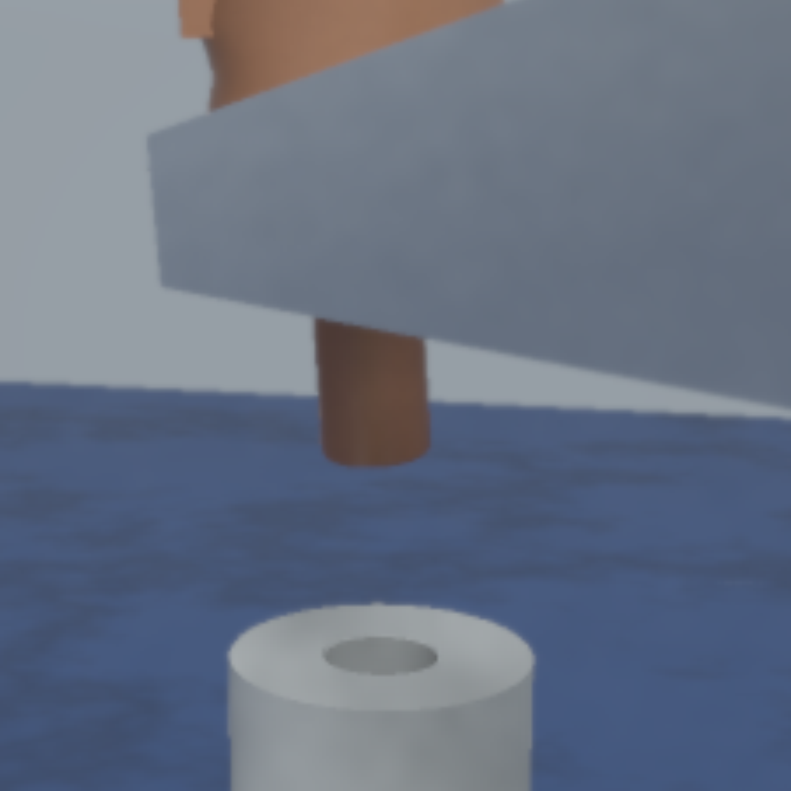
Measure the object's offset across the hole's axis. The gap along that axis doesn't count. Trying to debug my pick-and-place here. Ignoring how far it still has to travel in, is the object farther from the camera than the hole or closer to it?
Closer

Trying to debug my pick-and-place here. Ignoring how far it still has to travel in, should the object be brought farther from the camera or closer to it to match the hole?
Farther

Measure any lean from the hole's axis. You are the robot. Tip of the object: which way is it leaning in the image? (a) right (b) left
a

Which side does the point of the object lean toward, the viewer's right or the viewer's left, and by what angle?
The viewer's right, 4°

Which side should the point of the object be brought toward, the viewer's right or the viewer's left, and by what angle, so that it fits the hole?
The viewer's left, 4°

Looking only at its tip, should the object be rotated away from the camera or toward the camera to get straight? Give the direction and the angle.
Toward the camera, 4°

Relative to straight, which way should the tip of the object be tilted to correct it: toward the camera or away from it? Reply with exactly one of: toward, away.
toward
